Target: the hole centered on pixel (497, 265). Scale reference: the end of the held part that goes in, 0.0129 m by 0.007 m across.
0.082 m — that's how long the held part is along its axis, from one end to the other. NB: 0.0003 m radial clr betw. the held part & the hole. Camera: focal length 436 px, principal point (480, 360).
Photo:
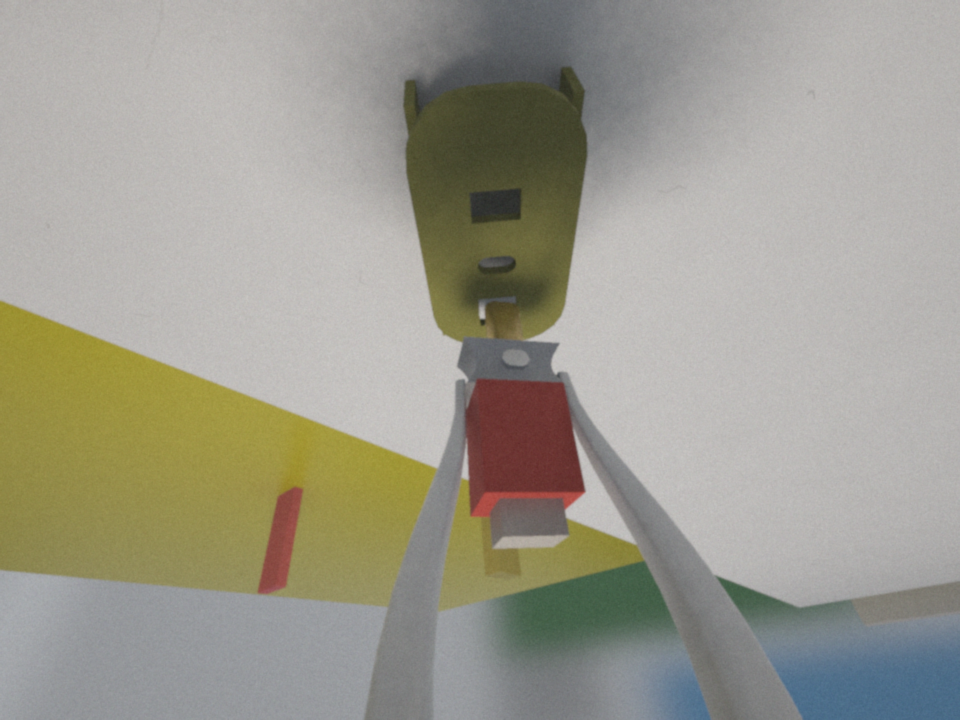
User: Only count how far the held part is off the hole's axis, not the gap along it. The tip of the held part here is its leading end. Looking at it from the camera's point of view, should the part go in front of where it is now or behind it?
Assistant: front
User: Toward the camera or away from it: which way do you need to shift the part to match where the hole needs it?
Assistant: Toward
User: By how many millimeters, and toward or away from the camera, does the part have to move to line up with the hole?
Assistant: 14.4 mm toward the camera.
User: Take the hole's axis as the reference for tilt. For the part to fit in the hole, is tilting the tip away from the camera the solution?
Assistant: Yes
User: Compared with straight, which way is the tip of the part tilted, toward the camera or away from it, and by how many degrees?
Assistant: Toward the camera, 4°
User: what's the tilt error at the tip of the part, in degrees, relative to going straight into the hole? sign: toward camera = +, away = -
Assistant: +4°
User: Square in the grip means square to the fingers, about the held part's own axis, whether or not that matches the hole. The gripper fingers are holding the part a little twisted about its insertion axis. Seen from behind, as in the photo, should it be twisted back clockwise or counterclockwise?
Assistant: Counterclockwise
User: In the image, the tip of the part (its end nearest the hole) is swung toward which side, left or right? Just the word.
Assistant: right
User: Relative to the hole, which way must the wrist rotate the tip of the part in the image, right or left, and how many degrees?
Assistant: Left, 2 degrees
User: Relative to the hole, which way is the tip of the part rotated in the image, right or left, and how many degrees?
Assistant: Right, 2 degrees
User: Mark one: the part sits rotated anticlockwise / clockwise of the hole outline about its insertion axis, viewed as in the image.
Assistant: clockwise
